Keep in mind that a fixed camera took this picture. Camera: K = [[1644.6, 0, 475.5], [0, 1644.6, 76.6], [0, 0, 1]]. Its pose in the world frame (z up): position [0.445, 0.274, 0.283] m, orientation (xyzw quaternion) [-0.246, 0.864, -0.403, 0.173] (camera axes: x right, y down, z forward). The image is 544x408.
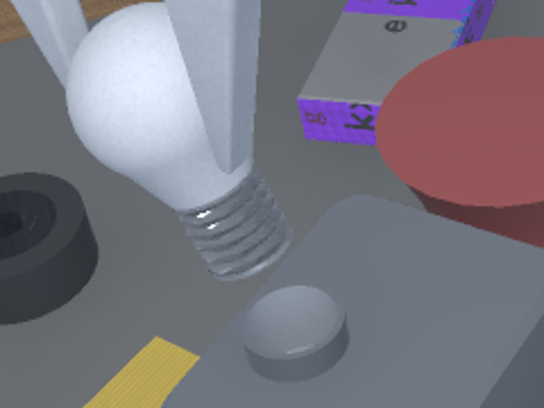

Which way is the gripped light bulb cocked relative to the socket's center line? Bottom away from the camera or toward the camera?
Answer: Toward

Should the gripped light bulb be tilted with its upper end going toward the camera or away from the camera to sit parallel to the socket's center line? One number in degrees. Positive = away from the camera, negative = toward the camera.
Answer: -14

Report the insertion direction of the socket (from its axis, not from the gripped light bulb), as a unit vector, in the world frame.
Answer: [0.00, 0.00, -1.00]

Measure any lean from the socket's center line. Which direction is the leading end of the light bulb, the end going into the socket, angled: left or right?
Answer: right

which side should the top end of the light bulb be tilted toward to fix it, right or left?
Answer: right
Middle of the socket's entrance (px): [291, 319]
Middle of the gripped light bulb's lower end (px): [253, 253]
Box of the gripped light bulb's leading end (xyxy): [214, 225, 291, 281]
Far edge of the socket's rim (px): [283, 288]
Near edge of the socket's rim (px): [300, 351]
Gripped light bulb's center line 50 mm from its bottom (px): [119, 24]
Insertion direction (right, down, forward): [0.10, 0.78, 0.61]
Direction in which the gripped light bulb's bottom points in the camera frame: [0.39, 0.81, 0.43]
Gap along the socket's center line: 20 mm
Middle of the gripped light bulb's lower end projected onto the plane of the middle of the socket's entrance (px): [272, 328]
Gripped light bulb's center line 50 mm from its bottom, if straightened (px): [196, 32]
